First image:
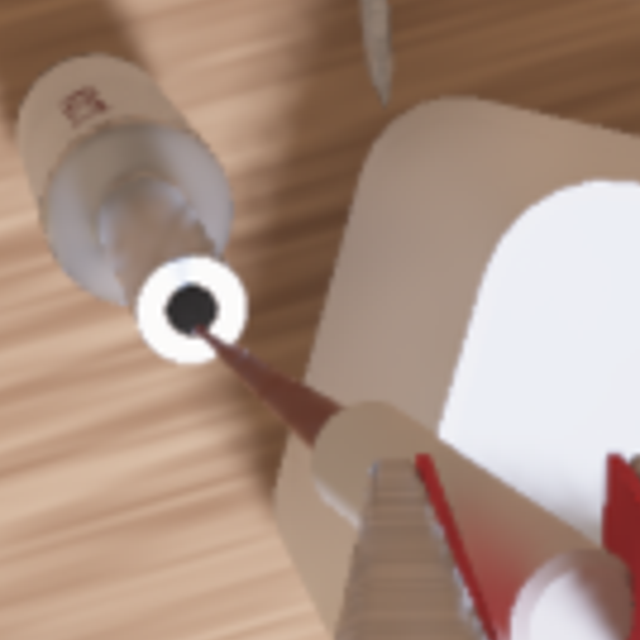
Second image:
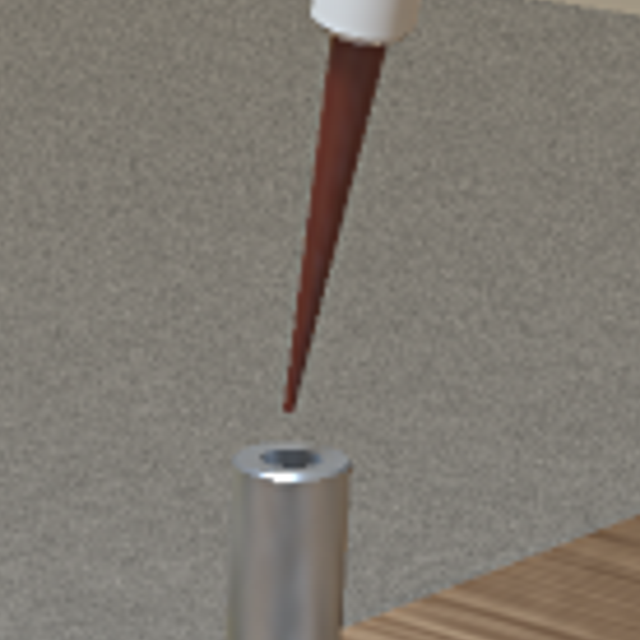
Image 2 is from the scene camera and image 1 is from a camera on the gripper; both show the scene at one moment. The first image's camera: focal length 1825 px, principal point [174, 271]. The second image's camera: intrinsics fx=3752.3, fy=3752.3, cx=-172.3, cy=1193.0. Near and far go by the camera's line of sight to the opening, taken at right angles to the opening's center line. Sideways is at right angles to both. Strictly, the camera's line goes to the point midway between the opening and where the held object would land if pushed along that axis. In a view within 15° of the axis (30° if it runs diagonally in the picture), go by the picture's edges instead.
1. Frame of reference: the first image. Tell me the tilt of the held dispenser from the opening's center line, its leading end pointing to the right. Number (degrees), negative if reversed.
-10

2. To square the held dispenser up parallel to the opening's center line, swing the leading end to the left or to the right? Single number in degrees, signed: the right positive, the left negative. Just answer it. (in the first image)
+10

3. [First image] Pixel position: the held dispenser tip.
[199, 330]

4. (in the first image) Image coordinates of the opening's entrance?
[191, 310]

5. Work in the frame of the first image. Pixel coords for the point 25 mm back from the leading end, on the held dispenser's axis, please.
[283, 394]

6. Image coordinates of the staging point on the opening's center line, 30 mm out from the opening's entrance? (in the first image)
[235, 390]

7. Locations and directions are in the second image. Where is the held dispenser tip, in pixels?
[288, 410]

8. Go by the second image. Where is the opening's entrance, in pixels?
[292, 458]

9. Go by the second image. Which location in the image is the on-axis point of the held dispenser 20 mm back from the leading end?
[320, 241]

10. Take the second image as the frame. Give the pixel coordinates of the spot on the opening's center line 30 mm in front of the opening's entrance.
[306, 189]

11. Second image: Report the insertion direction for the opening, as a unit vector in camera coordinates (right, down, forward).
[0.01, 0.88, 0.48]

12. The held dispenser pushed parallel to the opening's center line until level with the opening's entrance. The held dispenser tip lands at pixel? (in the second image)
[286, 459]

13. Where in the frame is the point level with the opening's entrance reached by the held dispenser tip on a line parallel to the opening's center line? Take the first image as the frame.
[191, 316]

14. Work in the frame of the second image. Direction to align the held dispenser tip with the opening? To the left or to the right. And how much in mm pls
right, 0.7 mm
